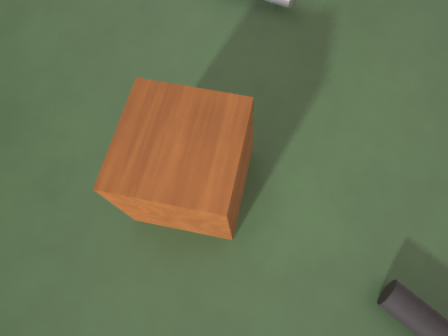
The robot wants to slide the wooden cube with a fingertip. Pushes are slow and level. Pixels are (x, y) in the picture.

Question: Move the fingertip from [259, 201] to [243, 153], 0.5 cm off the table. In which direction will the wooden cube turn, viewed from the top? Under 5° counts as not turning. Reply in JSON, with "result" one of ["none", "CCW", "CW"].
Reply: {"result": "CCW"}
